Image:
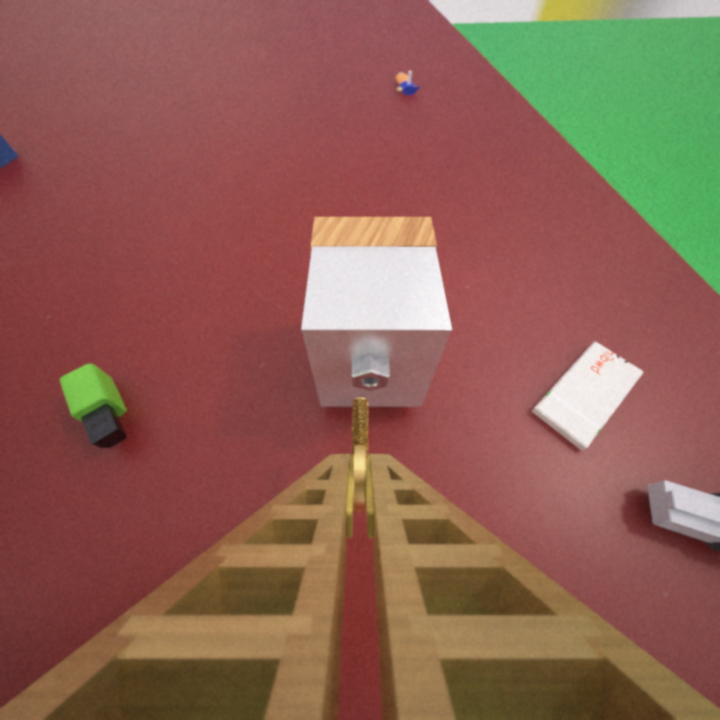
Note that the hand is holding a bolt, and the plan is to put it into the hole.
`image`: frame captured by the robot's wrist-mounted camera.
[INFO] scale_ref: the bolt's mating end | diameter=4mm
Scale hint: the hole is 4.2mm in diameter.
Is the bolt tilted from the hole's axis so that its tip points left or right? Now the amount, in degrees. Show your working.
Tip at (360, 400)
20 mm back along its center line: (359, 485)
If it were straight, that would be at (360, 485)
The difference has a component of 0.4 px left
At about 4.67 px/mm, that's 0.4 / 4.67 = 0.1 mm
Its rear end leans asin(0.1 / 20) = 0° that way
So: 0°
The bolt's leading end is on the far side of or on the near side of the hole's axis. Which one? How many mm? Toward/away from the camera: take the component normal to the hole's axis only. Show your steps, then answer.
Tip at (360, 400), hole at (370, 382)
Gap along the axis ≈ 6.6 mm
Pushed straight in, it lands at (360, 377)
Its miss has a component of 4.4 px to the near side
Scale that way ≈ 1.86 px/mm
Offset = 4.4 / 1.86 = 2.4 mm
So: Near side, 2.4 mm
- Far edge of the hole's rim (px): (370, 385)
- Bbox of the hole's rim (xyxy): [362, 378, 378, 385]
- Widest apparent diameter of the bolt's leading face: 16 px
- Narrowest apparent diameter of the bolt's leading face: 7 px
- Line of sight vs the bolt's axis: 65°
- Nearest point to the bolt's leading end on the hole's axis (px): (370, 404)
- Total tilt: 0°
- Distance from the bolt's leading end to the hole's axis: 3.5 mm
